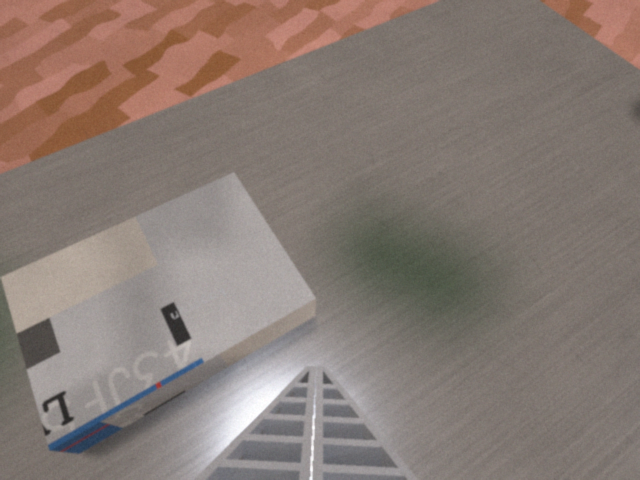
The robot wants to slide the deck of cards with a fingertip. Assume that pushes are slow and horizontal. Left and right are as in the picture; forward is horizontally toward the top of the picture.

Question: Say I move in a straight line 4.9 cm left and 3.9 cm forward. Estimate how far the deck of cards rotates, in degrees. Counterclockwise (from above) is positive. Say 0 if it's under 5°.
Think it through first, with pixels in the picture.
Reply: The push goes from (315, 376) to (190, 274).
In the picture, it goes mostly left.
The center of mass is at (165, 297).
The push's line passes above the center of mass.
Pushing left, above the center of mass, turns it counterclockwise.
Answer: 22

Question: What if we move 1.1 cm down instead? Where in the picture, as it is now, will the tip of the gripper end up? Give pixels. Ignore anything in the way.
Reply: (315, 382)

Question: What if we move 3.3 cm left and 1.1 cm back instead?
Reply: (216, 409)
